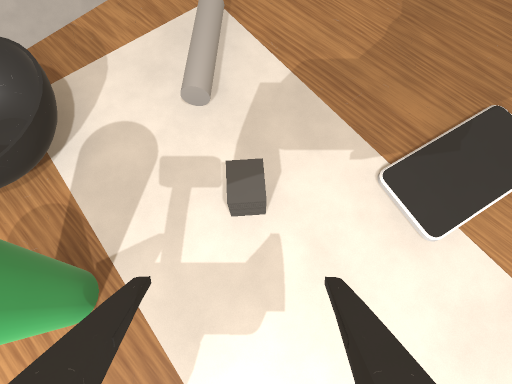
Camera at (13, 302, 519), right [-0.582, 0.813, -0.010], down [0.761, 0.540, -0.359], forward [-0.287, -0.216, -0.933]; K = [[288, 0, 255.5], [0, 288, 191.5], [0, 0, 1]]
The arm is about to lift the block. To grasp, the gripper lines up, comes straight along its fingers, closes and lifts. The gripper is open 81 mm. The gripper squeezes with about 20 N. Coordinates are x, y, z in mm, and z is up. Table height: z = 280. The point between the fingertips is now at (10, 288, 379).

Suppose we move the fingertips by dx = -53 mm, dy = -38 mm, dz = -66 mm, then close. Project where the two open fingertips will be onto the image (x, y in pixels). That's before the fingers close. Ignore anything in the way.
(192, 196) and (299, 196)

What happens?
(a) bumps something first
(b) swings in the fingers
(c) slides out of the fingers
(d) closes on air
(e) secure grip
e
